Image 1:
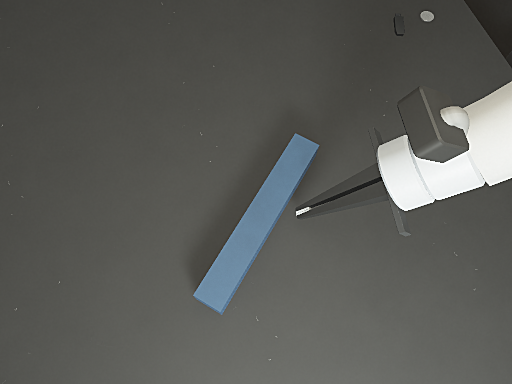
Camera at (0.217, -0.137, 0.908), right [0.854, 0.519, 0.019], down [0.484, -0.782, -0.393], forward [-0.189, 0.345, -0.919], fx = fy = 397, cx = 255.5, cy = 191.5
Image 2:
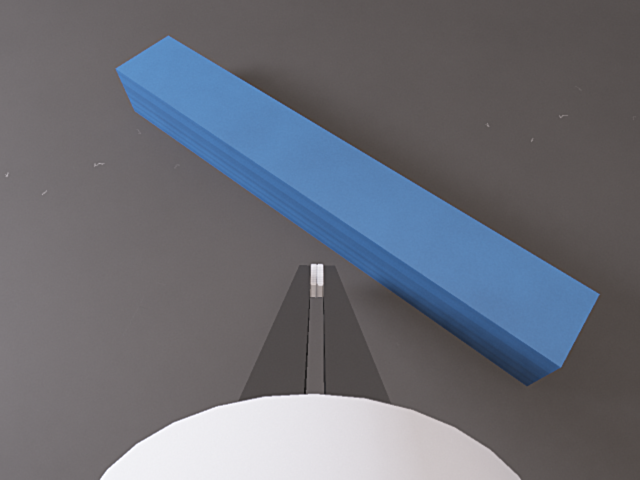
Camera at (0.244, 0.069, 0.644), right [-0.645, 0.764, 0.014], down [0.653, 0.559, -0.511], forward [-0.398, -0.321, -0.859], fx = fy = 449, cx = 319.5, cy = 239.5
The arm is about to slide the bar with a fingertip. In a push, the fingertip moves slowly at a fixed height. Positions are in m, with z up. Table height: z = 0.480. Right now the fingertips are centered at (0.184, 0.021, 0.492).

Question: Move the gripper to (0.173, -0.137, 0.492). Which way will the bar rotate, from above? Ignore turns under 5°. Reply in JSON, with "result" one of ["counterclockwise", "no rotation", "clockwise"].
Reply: {"result": "no rotation"}

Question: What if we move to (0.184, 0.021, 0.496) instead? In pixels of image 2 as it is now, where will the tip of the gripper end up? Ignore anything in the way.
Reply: (317, 265)

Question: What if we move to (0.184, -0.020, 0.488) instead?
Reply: (242, 219)
